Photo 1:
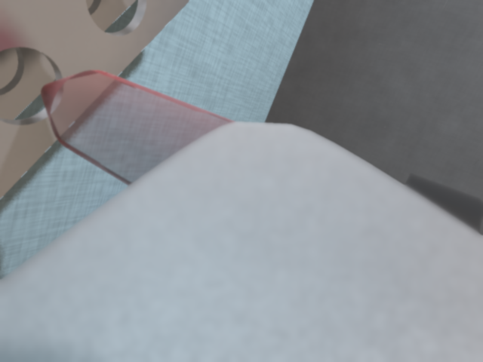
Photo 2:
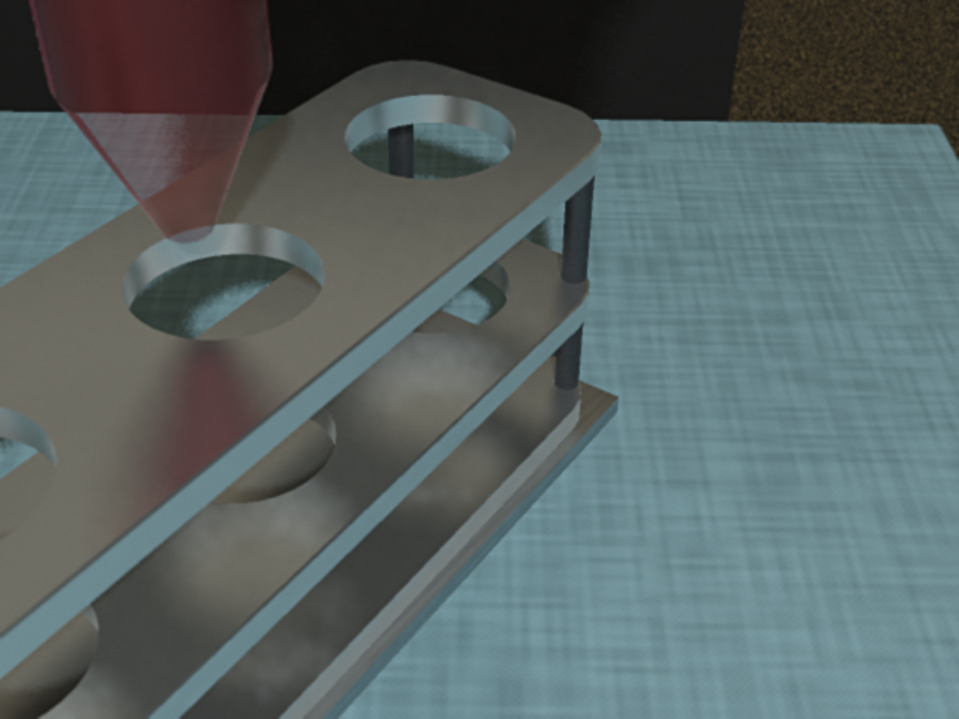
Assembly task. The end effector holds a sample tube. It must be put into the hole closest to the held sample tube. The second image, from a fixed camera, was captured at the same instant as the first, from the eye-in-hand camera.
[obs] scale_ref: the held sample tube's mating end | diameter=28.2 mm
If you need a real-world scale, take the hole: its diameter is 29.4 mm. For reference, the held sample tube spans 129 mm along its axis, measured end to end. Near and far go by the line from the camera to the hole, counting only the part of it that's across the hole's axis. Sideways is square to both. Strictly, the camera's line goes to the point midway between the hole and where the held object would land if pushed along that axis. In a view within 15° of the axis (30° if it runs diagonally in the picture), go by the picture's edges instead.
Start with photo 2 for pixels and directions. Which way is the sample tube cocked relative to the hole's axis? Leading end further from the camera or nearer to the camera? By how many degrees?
Further, 3.3 degrees
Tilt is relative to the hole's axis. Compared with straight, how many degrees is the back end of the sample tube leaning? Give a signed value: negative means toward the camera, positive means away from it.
-3.3°
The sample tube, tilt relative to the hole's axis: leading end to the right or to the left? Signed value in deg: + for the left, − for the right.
-0.9
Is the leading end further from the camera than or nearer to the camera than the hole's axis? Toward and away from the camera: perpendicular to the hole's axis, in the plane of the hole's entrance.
Nearer
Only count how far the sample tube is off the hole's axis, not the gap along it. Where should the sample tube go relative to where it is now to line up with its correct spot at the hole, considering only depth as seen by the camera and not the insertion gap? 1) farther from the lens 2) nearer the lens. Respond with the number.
1
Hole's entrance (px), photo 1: [24, 88]
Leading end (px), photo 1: [50, 92]
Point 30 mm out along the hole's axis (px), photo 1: [70, 117]
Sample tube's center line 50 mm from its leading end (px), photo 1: [144, 138]
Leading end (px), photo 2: [188, 228]
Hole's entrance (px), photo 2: [224, 278]
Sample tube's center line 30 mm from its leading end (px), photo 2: [156, 35]
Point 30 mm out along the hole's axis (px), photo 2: [200, 93]
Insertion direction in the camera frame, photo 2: [-0.01, 0.78, 0.62]
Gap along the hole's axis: 10 mm
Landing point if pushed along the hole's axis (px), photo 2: [196, 287]
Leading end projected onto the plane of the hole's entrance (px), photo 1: [36, 83]
